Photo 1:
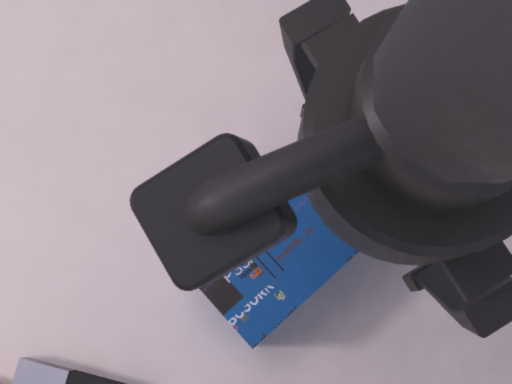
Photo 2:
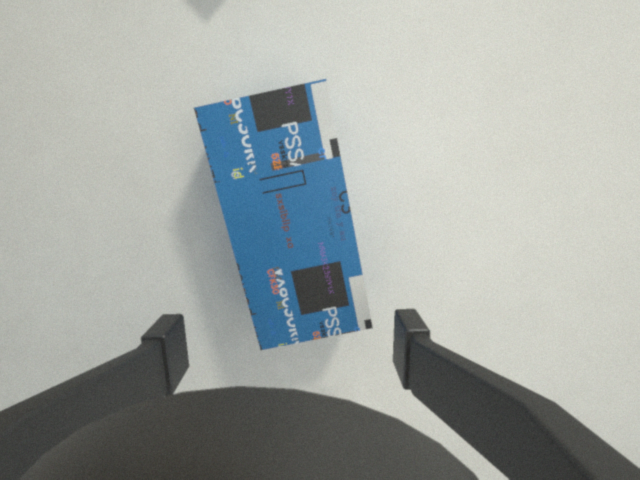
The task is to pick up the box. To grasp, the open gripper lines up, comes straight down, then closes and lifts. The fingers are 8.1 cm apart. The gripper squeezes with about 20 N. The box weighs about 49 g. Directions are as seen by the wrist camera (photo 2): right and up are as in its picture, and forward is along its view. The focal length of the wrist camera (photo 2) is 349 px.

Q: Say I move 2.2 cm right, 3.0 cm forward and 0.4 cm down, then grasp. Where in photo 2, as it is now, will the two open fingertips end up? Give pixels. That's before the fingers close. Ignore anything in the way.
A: (258, 332) and (426, 328)

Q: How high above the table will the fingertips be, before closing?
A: 2.4 cm

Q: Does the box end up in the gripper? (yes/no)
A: no

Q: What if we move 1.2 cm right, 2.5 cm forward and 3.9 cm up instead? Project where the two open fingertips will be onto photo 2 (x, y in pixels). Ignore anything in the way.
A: (233, 241) and (407, 237)

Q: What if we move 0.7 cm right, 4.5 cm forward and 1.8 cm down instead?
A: (232, 350) and (387, 346)

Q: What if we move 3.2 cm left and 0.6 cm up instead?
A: (106, 325) and (313, 321)

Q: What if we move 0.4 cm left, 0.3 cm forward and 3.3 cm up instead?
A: (179, 257) and (380, 253)

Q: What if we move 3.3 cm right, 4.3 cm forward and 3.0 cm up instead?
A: (283, 258) and (440, 255)

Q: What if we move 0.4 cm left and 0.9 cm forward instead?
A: (185, 334) and (378, 330)

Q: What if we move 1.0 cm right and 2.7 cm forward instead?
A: (231, 324) and (402, 320)

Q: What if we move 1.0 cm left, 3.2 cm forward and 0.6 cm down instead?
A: (191, 333) and (359, 329)
